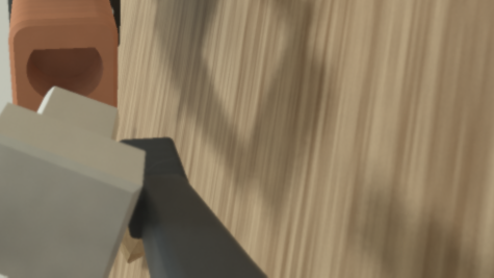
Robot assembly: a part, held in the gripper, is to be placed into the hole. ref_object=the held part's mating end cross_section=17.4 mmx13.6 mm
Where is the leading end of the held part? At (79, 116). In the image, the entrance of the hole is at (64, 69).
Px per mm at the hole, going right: 3.9
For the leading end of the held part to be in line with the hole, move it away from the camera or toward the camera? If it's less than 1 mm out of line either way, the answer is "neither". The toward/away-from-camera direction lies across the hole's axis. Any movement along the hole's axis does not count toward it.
Away
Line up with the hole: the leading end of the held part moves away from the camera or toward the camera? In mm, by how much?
Away, 1.8 mm
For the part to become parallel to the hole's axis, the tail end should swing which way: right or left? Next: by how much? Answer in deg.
Right, 11.3°
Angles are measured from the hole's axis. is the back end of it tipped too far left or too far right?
left
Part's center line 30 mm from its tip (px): (53, 194)
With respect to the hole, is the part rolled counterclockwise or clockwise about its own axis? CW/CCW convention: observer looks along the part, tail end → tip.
Clockwise
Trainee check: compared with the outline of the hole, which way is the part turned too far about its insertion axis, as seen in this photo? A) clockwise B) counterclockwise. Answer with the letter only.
A
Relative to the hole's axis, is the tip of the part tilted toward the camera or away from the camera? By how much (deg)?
Away, 10.2°
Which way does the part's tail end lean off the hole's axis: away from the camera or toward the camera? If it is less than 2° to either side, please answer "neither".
Toward
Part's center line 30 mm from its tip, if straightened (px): (90, 220)
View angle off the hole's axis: 30.7°
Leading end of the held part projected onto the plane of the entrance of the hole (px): (73, 62)
